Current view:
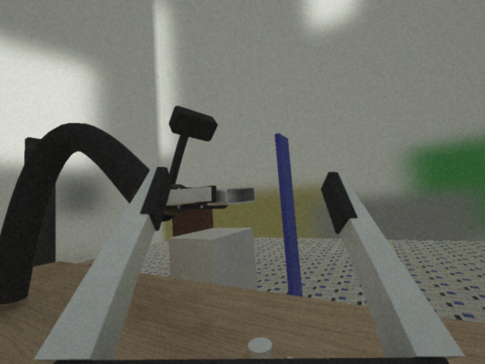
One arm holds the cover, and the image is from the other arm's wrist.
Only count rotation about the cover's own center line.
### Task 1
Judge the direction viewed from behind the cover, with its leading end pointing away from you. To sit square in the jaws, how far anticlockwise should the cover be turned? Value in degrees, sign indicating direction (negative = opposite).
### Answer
4.8
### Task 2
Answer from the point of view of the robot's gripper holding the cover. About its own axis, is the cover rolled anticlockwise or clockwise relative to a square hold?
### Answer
clockwise
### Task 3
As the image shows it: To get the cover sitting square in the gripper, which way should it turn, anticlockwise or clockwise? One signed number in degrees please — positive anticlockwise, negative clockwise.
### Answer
-4.8
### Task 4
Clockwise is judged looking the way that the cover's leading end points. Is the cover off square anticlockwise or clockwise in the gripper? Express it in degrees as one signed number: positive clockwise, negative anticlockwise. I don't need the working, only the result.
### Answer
4.8
